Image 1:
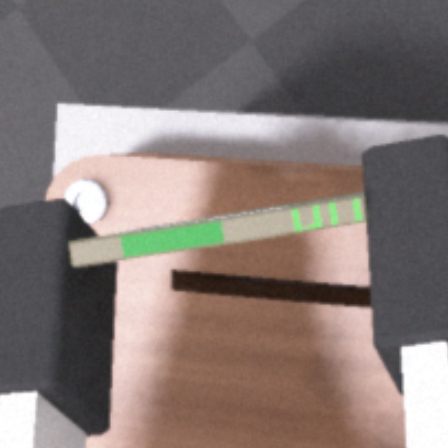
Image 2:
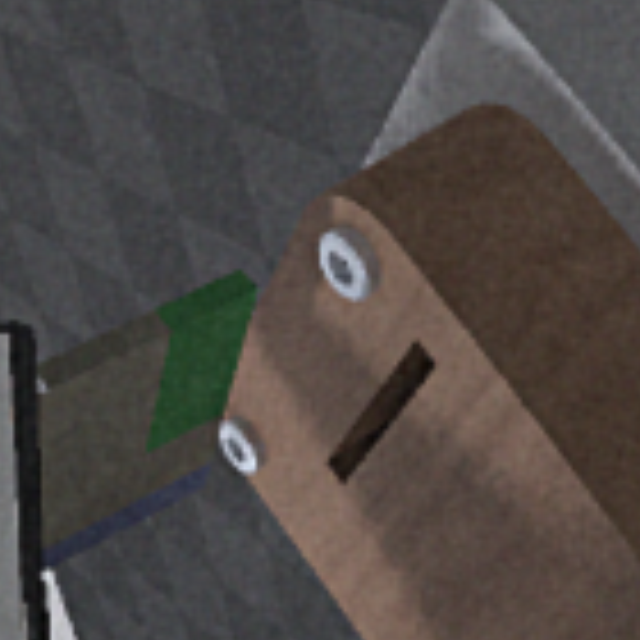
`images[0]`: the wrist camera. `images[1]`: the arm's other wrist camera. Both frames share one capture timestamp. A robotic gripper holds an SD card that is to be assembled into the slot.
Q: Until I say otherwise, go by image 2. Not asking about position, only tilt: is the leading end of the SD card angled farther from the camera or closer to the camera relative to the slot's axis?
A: farther

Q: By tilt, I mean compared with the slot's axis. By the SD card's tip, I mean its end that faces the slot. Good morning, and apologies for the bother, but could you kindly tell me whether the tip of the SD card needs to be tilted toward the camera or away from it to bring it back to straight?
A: Toward

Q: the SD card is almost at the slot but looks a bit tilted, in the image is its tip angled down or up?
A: its tip is angled down.

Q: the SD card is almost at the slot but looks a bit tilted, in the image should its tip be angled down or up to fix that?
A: its tip should be angled up.

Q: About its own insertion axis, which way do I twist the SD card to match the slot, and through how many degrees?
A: Clockwise, through 13 degrees.

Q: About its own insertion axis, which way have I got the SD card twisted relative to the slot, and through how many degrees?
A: Counterclockwise, through 13 degrees.

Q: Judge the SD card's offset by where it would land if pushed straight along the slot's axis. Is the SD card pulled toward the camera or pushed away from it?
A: pushed
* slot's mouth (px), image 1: x=276, y=289
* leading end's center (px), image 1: x=262, y=219
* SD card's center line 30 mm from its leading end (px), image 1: x=219, y=231
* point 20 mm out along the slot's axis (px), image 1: x=229, y=315
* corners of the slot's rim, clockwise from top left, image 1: x=171, y=269, x=386, y=287, x=385, y=309, x=170, y=290
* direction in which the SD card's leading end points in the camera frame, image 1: [0.14, 0.08, 0.99]
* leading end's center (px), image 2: x=223, y=385
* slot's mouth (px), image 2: x=376, y=418
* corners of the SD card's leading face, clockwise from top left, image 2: x=241, y=267, x=260, y=287, x=206, y=486, x=190, y=467
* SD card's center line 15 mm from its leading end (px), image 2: x=55, y=469
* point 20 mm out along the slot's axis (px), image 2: x=162, y=557
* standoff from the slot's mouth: 8.5 mm
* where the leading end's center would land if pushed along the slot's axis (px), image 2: x=310, y=331
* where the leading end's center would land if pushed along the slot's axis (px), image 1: x=280, y=213
